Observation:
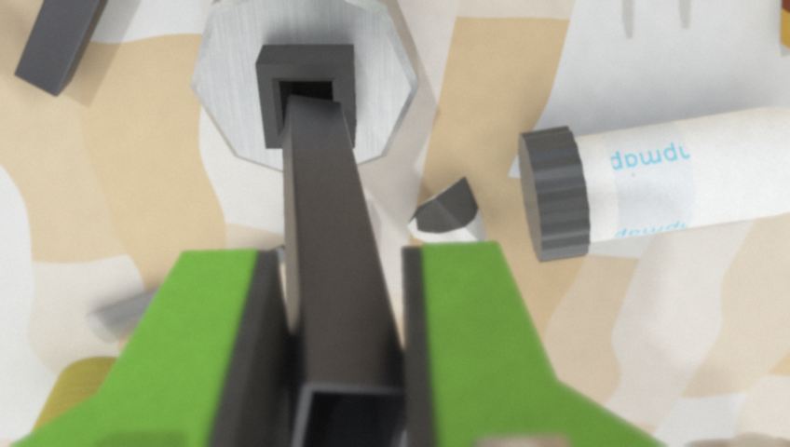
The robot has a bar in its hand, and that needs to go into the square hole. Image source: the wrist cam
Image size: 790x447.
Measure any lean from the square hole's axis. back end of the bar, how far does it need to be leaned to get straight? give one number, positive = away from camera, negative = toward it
+8°
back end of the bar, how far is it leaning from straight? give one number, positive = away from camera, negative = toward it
-8°
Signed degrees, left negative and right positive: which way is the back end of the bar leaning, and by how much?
+6°
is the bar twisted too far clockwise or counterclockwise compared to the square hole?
clockwise
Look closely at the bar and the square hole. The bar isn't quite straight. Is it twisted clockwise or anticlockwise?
clockwise
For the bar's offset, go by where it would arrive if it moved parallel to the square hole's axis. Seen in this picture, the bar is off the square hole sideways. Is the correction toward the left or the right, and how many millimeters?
Toward the left, 1.5 mm
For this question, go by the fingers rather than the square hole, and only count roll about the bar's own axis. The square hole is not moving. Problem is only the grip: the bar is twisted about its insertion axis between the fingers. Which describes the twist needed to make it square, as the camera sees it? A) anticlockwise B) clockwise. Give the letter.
A
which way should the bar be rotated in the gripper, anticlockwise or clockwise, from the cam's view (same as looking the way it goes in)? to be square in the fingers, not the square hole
anticlockwise
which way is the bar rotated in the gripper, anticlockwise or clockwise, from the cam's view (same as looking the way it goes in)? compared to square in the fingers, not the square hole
clockwise
